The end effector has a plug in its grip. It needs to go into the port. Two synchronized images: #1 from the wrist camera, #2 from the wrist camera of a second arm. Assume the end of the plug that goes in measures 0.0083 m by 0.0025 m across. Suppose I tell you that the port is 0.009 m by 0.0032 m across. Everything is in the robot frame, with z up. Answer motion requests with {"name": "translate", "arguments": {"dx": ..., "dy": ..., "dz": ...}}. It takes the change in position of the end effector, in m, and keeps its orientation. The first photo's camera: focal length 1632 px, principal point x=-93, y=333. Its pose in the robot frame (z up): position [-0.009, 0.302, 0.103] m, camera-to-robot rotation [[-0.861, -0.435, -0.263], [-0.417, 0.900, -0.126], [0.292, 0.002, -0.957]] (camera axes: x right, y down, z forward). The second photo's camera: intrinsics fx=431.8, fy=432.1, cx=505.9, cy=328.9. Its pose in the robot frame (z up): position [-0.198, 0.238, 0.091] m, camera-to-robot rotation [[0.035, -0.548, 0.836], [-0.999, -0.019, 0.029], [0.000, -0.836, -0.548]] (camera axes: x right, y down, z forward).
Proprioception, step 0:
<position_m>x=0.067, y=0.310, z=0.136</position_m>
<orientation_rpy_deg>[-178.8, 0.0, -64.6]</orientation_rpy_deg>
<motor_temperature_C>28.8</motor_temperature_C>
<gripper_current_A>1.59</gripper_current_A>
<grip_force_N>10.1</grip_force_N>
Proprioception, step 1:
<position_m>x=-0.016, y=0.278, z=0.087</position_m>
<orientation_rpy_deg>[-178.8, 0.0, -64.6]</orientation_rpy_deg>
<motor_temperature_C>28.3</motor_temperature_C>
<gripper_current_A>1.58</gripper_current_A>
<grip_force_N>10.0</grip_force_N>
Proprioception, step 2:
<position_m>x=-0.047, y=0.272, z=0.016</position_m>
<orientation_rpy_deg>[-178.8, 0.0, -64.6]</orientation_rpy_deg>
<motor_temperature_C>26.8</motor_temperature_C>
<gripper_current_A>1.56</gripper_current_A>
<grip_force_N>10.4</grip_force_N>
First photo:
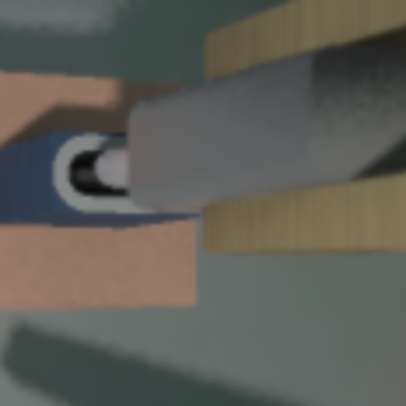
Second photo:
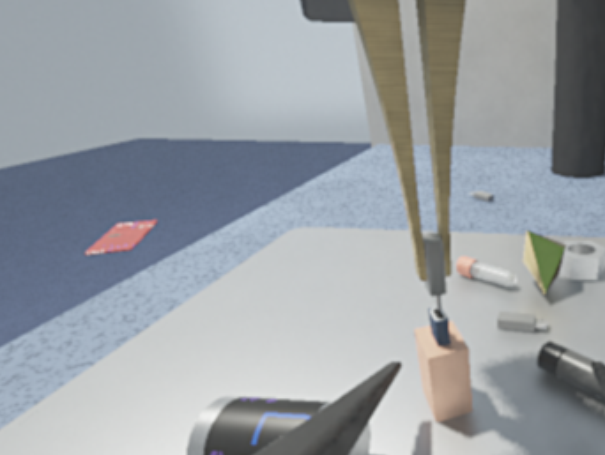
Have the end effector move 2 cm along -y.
{"name": "translate", "arguments": {"dx": 0.000, "dy": -0.020, "dz": 0.000}}
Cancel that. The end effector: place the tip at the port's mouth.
{"name": "translate", "arguments": {"dx": 0.000, "dy": 0.000, "dz": -0.004}}
